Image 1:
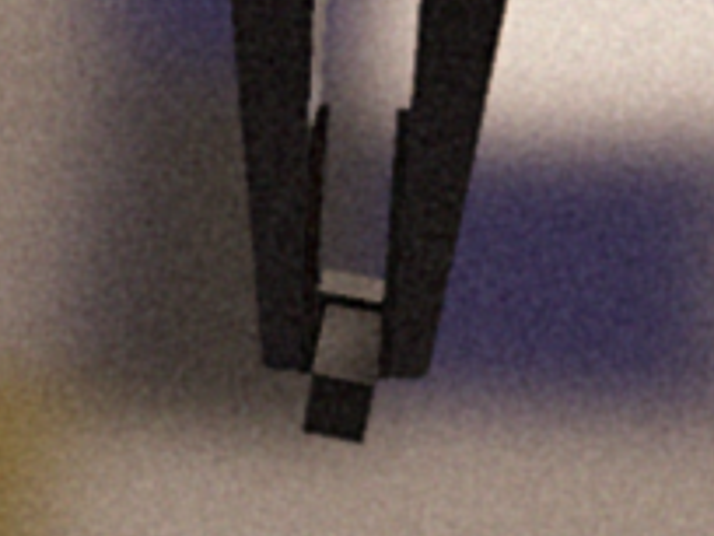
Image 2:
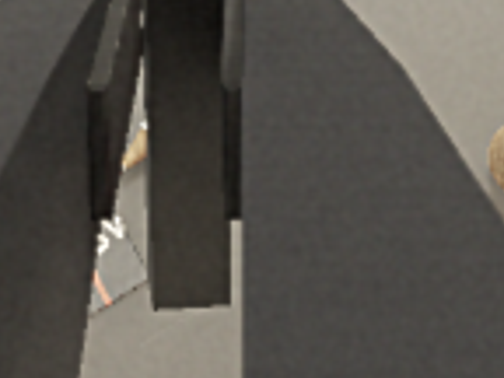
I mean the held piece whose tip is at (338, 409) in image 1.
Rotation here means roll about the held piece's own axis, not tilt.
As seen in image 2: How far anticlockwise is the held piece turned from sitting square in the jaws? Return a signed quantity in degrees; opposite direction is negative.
8

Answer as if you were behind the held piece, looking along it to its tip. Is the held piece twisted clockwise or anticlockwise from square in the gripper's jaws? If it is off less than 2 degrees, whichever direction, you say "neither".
anticlockwise

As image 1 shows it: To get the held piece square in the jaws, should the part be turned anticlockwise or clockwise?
anticlockwise
